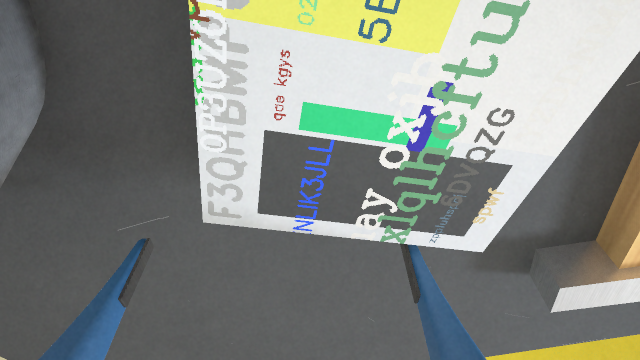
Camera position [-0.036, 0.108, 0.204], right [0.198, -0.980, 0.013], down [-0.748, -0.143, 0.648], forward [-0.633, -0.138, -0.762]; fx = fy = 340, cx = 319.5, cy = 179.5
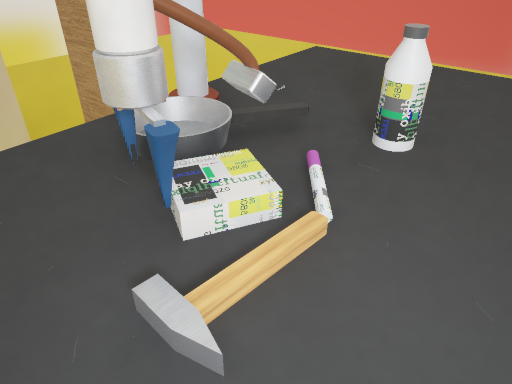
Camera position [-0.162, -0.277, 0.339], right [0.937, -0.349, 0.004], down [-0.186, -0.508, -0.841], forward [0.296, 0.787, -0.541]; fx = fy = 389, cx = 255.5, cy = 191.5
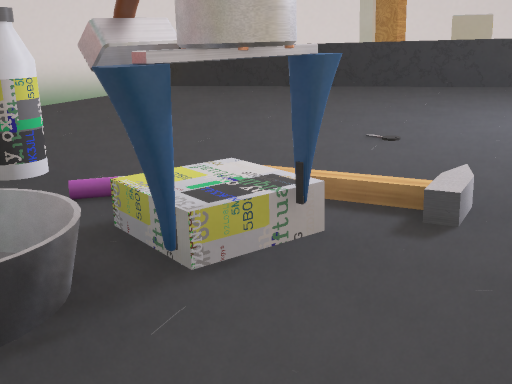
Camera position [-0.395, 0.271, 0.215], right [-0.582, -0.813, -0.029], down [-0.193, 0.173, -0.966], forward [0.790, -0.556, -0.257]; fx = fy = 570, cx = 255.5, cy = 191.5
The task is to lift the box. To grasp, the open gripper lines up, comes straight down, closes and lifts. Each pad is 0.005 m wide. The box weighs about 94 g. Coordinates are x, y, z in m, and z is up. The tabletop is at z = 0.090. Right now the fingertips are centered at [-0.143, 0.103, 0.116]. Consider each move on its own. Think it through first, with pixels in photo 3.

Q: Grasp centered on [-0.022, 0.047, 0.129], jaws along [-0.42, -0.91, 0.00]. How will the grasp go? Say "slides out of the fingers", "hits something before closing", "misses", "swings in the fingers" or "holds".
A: Open fingertips: [150, 159] and [277, 151]
Their height above the table: 0.039 m
Way in: clear.
Between the pads: nothing. They close 0.005 m short of it.
Answer: misses

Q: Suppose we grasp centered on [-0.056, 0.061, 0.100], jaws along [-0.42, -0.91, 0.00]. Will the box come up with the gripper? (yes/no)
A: Open fingertips: [156, 210] and [291, 199]
Their height above the table: 0.010 m
Way in: a finger hits the box at [151, 176].
Answer: no

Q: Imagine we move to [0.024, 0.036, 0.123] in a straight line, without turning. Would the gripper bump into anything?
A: Path of the gripper's tip: [243, 223] to [197, 153]
Height above the table: 0.026 m to 0.033 m
After 0.003 m, a finger hits the box at [297, 187].
Answer: Yes.
